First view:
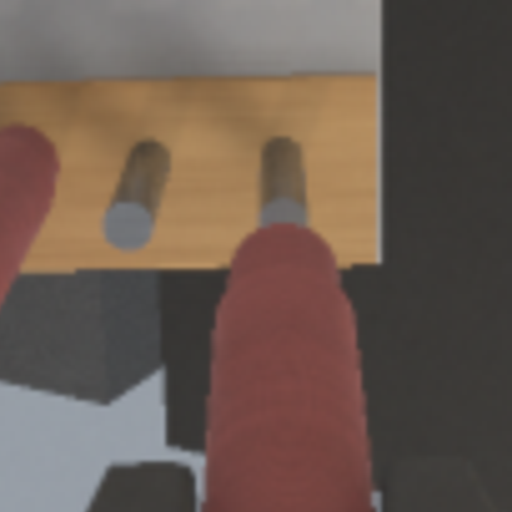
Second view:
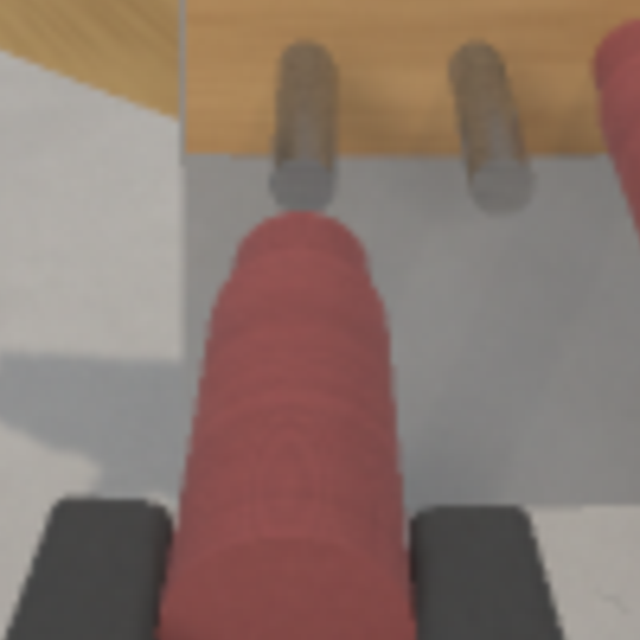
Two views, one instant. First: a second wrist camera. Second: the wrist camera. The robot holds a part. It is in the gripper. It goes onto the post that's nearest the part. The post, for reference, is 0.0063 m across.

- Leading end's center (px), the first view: (283, 271)
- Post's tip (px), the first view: (283, 223)
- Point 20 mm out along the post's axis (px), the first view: (284, 278)
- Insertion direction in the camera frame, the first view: [-0.01, -0.30, 0.95]
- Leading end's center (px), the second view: (300, 271)
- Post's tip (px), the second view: (302, 186)
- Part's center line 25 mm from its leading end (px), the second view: (296, 391)
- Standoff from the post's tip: 17.5 mm
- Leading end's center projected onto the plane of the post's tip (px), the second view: (303, 186)
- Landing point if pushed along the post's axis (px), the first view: (282, 223)

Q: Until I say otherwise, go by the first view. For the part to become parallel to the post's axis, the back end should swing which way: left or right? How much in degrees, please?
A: 0°

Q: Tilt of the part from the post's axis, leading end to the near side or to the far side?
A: Near side

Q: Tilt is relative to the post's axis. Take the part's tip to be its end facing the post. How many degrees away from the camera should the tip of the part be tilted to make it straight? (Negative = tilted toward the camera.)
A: 7°
